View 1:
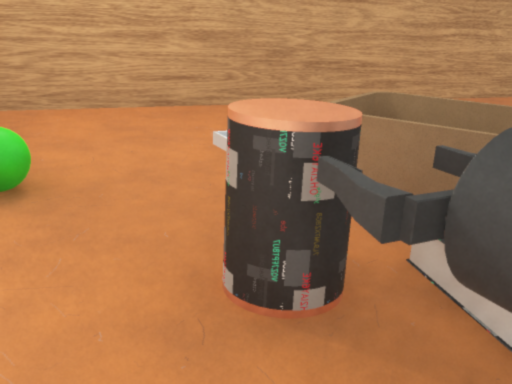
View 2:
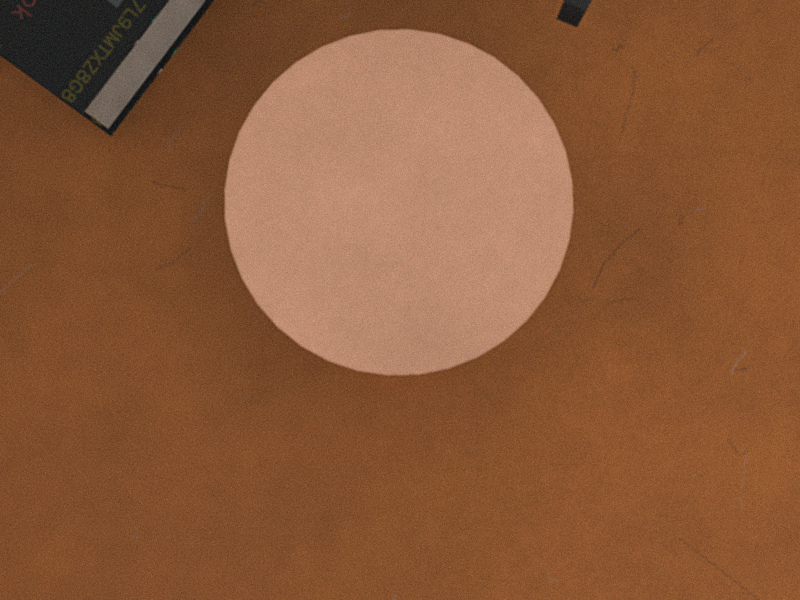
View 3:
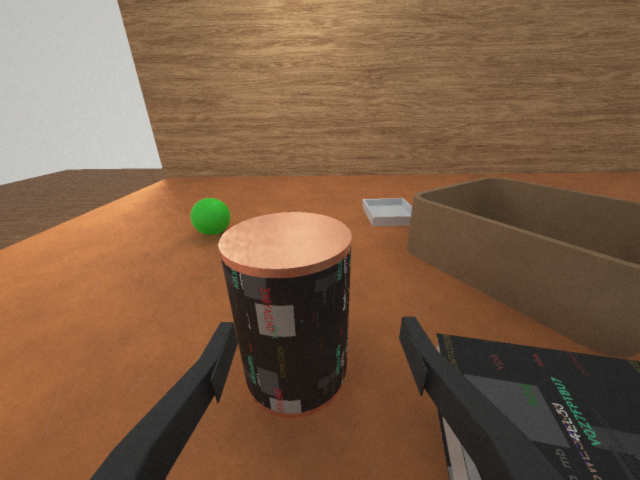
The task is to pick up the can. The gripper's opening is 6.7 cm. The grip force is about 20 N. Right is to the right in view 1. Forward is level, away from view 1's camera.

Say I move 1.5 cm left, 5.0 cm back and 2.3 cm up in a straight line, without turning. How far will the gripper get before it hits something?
All the way
